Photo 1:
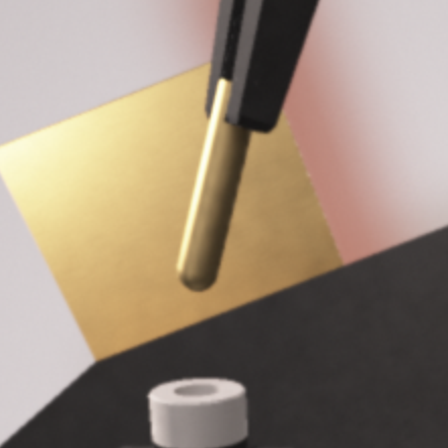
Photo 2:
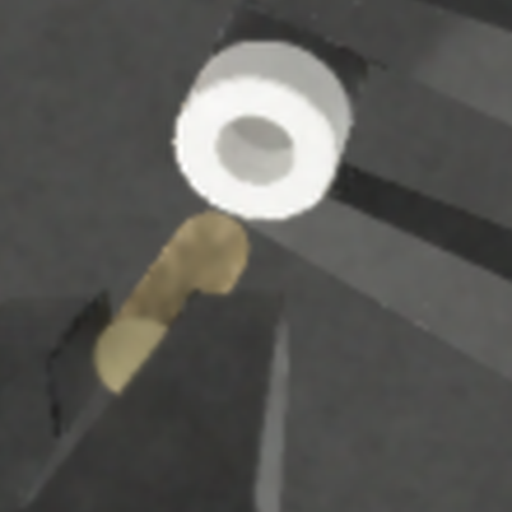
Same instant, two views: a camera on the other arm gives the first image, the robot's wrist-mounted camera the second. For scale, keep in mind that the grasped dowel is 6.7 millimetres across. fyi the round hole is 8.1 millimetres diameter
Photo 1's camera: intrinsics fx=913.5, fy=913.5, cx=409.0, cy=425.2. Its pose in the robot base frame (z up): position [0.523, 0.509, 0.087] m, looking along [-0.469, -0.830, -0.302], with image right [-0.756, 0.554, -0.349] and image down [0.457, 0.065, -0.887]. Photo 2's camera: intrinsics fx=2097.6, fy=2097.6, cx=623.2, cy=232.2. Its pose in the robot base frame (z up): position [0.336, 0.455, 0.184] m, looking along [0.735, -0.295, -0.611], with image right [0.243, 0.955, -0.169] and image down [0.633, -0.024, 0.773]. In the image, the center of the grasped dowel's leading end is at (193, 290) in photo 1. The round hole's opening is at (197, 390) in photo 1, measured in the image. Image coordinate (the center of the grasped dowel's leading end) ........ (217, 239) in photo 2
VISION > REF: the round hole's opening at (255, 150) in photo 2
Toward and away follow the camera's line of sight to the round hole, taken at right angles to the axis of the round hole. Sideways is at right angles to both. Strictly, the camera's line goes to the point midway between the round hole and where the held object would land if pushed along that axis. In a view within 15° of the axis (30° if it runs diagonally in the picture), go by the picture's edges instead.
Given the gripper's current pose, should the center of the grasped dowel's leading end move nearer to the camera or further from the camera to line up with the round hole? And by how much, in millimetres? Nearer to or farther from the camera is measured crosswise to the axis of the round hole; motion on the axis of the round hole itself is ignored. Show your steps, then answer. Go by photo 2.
Photo 2: tip at (217, 239), round hole at (255, 150)
Photo 1: tip at (193, 290), round hole at (197, 390)
Let g be the gap along the axis, d the offset away from photo 2's camera, and s the offset to the right in photo 2
s ≈ -0.2 mm
In photo 2 it looks 8.8 mm out along the axis: 0.53 g + 0.85 d = 8.8
In photo 1 it looks 16.5 mm out along the axis: 0.97 g + 0.06 d - 0.25 s = 16.5
Solving: g = 17.0 mm, d = -0.2 mm
So: Further, 0.2 mm
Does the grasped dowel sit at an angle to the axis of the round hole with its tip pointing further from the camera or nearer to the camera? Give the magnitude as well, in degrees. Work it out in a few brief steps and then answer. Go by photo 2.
Tip at (217, 239)
30 mm back along its center line: (147, 345)
If it were straight, that would be at (136, 438)
The difference has a component of 81.5 px nearer to the camera
At about 9.95 px/mm, that's 81.5 / 9.95 = 8.2 mm
Its tail end leans asin(8.2 / 30) = 16° that way, so its tip points further from the camera
So: Further, 16°
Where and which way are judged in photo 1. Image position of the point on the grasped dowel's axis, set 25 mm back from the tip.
(228, 138)
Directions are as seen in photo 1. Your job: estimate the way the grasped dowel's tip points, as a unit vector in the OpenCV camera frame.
[-0.28, 0.93, 0.23]
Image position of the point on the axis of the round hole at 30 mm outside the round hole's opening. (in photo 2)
(186, 321)
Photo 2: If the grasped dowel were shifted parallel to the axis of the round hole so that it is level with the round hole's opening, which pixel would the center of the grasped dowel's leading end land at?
(254, 147)
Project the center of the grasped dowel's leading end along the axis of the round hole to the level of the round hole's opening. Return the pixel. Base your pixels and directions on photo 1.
(199, 389)
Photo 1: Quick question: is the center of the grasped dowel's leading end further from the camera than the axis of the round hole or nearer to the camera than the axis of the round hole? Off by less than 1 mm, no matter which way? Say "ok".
ok
